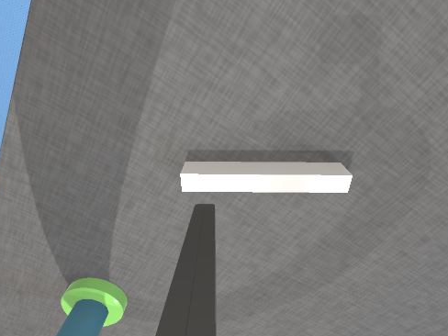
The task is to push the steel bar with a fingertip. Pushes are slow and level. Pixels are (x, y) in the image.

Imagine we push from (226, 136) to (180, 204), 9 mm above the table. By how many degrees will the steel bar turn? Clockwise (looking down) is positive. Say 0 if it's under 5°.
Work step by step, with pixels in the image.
In the image, it goes mostly down.
The center of mass is at (263, 176).
The push's line passes left of the center of mass.
Pushing down, left of the center of mass, turns it counterclockwise.
Answer: -22
